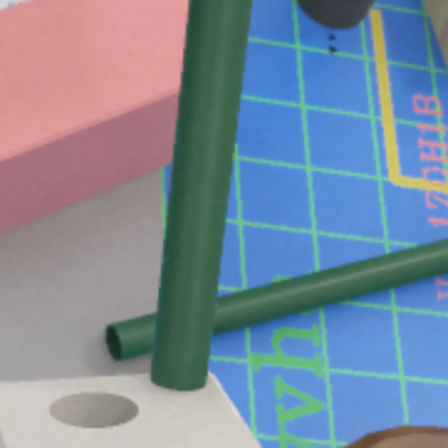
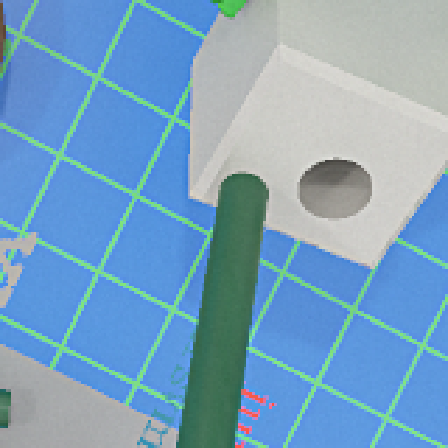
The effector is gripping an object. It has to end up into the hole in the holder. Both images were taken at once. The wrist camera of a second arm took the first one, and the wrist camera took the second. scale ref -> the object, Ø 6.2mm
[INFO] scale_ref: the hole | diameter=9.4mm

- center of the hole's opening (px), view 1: (94, 409)
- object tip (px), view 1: (178, 380)
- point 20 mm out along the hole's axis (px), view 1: (93, 220)
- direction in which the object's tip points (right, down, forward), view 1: [-0.10, 0.90, 0.42]
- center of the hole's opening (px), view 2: (335, 189)
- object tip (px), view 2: (243, 192)
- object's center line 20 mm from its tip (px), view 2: (227, 299)
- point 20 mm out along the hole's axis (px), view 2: (342, 297)
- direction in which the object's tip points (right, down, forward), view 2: [0.10, -0.75, 0.66]
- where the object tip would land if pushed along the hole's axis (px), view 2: (243, 190)
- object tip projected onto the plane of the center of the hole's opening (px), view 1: (177, 384)
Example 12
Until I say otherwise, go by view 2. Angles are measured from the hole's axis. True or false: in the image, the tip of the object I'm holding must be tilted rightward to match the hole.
False
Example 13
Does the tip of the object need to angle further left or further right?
Further left
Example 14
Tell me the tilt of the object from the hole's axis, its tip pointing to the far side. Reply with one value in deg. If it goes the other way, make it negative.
1
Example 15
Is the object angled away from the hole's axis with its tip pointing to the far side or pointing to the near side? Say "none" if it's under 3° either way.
none
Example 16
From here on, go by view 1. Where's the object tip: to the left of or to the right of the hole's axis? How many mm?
8.8 mm right
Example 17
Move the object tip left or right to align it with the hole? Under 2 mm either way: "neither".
left
